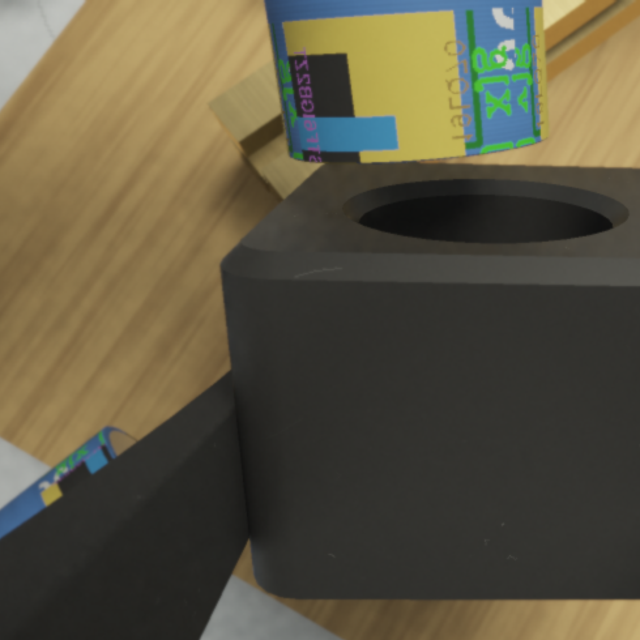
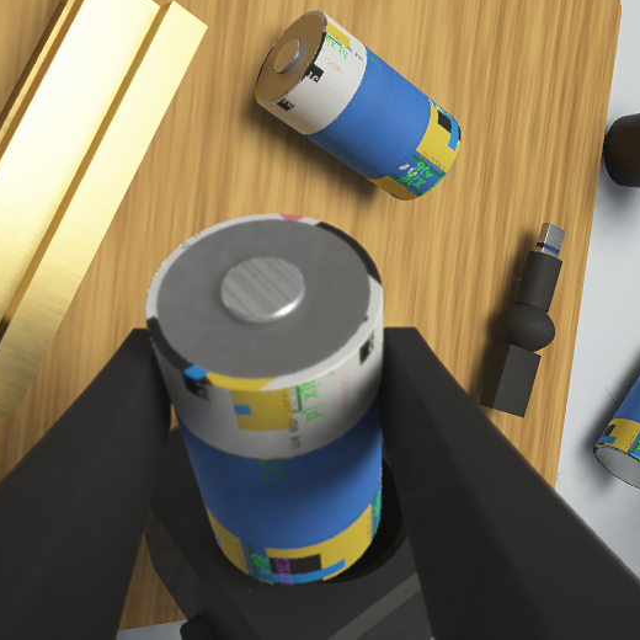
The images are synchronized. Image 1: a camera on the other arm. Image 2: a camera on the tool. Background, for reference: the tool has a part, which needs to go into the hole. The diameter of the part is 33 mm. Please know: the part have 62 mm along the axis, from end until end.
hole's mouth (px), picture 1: (487, 206)
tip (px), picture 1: (420, 145)
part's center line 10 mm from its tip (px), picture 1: (412, 62)
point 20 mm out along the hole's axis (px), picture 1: (488, 47)
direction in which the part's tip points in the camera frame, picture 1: [0.06, 0.93, 0.35]
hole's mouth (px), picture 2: (322, 495)
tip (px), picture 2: (295, 504)
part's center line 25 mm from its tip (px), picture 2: (284, 433)
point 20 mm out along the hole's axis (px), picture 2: (327, 441)
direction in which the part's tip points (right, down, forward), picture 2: [0.06, 0.66, 0.75]
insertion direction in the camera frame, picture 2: [-0.03, 0.68, 0.73]
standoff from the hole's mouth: 8 mm
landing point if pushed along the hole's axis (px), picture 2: (294, 524)
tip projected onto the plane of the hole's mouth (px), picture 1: (421, 208)
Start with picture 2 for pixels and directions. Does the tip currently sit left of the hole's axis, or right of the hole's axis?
left
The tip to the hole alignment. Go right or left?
right
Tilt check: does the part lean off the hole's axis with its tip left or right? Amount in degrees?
5° right
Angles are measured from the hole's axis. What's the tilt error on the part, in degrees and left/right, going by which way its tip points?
5° right
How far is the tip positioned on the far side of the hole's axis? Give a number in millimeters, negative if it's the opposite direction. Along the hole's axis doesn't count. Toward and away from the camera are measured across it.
-7
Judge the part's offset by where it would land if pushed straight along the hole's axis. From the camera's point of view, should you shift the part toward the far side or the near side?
The far side
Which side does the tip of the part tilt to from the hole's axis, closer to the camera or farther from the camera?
farther
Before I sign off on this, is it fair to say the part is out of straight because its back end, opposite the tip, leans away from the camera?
No
